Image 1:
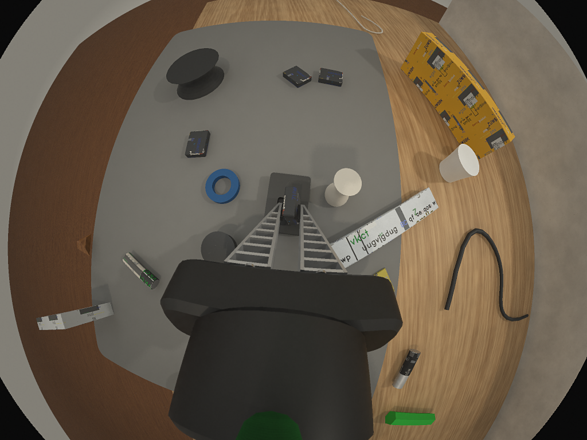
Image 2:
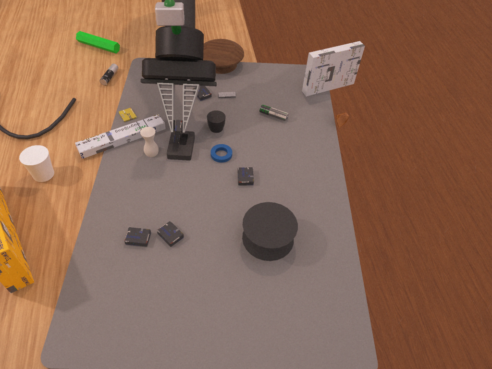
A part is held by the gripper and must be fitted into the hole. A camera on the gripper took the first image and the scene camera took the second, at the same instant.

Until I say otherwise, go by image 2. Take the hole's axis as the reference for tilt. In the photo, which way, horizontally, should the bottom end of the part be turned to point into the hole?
Right
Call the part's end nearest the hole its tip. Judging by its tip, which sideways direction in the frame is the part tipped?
Left
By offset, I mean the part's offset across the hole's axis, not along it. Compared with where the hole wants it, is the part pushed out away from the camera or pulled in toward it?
Pushed out
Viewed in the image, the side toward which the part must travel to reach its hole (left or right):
Right
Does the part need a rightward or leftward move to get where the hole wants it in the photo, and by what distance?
Rightward, 10.8 mm
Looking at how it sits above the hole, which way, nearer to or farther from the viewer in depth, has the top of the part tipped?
Toward the viewer
